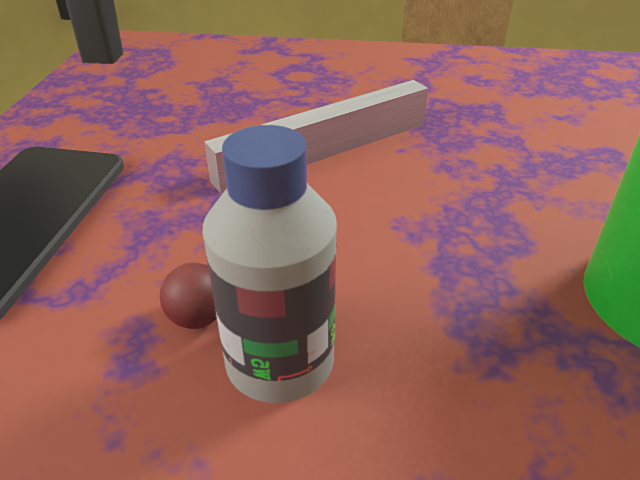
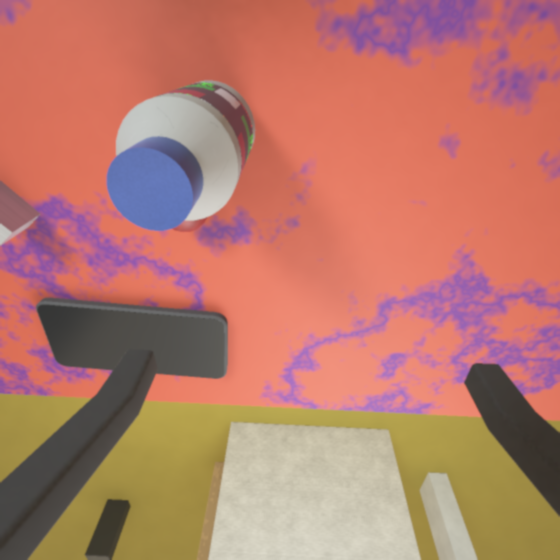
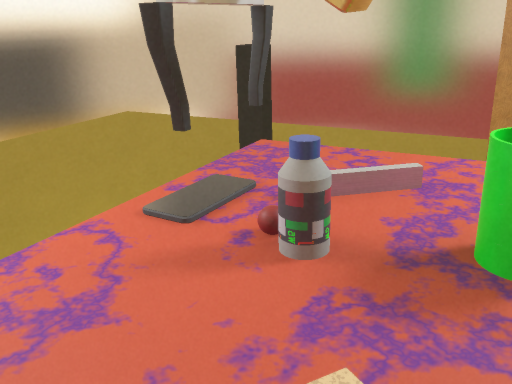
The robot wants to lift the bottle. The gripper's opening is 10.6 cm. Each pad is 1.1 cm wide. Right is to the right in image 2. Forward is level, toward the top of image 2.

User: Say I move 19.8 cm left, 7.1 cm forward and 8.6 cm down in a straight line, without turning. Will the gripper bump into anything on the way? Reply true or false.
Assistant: true
